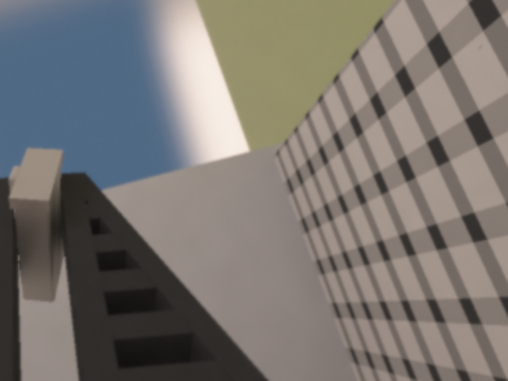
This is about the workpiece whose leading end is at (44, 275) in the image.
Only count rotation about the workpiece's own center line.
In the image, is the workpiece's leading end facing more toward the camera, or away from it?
away
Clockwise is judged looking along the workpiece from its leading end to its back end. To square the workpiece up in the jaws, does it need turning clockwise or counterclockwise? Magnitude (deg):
clockwise, 13°
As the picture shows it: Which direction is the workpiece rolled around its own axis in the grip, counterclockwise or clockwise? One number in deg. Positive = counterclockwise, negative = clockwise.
-13
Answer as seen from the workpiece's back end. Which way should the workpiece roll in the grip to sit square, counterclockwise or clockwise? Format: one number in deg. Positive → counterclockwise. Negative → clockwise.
13
